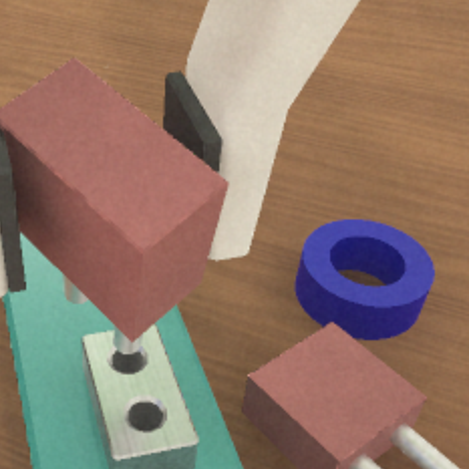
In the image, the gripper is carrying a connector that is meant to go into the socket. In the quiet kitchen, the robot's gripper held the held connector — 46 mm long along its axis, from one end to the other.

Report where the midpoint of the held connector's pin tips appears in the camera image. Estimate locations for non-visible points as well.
[102, 315]
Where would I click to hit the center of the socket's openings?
[136, 384]
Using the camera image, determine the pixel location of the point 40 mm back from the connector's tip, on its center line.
[105, 177]
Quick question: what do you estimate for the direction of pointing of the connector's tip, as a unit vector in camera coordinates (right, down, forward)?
[0.03, 0.49, 0.87]
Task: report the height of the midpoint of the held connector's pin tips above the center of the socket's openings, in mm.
13 mm
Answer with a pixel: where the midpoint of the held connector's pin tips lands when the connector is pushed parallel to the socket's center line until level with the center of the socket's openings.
[103, 364]
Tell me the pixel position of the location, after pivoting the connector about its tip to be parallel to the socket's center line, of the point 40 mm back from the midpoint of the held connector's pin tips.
[96, 109]
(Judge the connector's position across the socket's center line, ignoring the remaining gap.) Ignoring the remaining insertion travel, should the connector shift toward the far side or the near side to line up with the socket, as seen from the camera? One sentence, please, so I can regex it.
It should shift toward the near side.
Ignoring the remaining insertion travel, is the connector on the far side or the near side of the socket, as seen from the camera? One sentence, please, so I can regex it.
It is on the far side.
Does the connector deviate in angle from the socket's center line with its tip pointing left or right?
Left
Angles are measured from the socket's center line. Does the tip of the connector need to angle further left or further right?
Further right
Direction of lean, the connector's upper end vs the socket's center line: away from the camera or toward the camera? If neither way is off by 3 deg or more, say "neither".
Toward
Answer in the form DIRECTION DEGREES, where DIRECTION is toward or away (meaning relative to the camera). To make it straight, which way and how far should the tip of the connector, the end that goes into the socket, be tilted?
toward 17
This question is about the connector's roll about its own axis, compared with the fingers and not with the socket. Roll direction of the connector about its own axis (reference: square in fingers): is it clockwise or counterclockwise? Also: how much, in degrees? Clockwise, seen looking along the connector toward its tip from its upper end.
Counterclockwise, 31 deg
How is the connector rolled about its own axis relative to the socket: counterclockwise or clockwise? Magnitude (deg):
Counterclockwise, 30 deg
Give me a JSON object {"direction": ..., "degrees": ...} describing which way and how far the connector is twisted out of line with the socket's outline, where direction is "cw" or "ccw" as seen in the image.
{"direction": "ccw", "degrees": 30}
